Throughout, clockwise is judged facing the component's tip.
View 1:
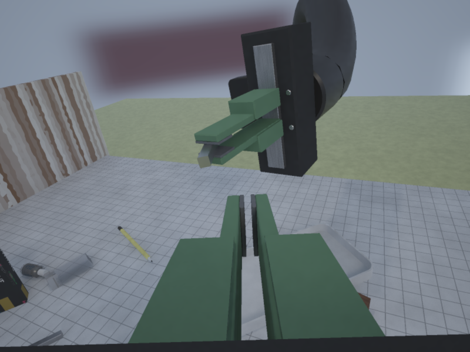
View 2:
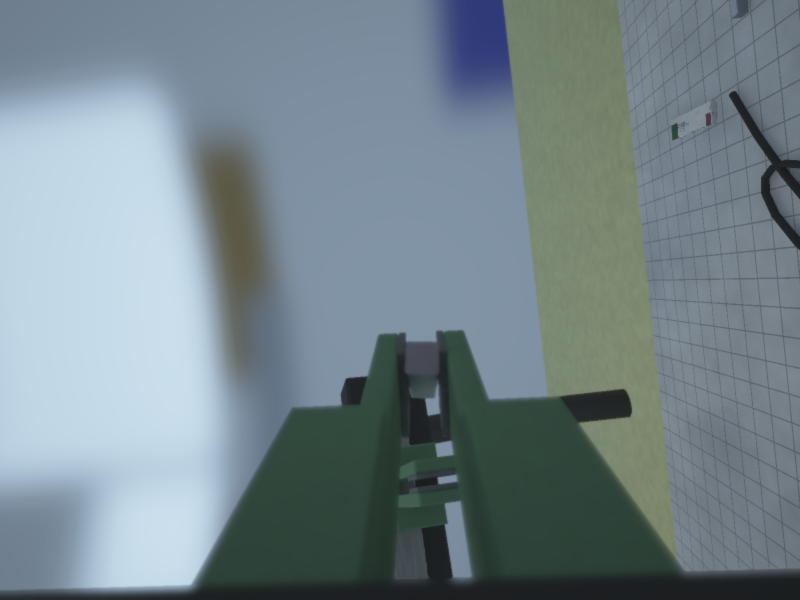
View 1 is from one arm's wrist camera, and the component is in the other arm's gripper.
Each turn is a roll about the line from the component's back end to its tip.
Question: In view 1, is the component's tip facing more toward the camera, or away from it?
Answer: toward
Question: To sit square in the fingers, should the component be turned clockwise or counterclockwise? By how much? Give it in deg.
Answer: clockwise, 4°
